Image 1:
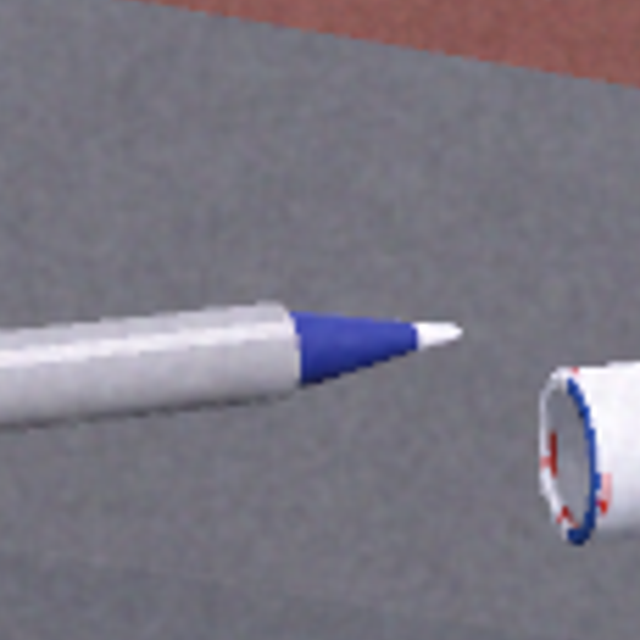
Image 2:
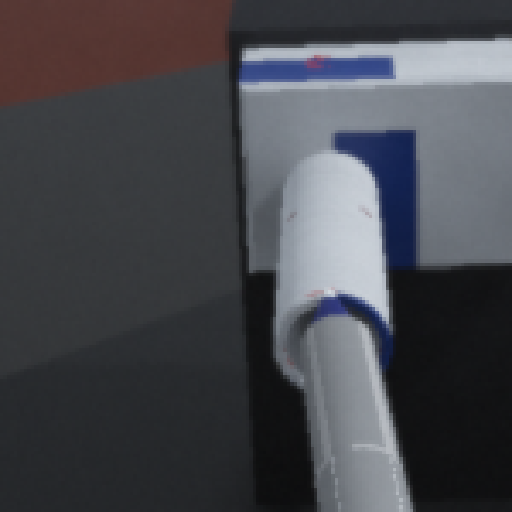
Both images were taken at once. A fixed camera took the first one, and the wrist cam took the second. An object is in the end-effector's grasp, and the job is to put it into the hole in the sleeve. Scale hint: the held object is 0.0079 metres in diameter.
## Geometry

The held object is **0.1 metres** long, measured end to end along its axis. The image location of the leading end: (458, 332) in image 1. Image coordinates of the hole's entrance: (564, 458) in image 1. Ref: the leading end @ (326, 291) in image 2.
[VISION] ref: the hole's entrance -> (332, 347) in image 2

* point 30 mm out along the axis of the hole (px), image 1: (213, 494)
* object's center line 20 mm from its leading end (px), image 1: (226, 357)
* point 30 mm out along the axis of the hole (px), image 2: (335, 471)
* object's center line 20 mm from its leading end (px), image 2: (340, 369)
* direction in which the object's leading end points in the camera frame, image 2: [-0.05, -0.43, 0.90]
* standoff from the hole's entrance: 8.9 mm
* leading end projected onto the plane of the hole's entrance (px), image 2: (326, 261)
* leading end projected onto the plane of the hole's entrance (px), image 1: (562, 322)

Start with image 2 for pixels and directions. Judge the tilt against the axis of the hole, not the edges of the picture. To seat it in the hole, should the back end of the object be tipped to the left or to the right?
left

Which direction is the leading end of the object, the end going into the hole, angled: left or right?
left

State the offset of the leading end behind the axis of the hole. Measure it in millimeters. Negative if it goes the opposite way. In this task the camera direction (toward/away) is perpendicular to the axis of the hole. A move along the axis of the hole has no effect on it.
-11.4

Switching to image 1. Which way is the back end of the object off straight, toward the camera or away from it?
Toward the camera, by 4°.

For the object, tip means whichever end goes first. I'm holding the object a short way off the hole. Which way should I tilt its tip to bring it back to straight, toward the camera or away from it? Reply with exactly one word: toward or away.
toward
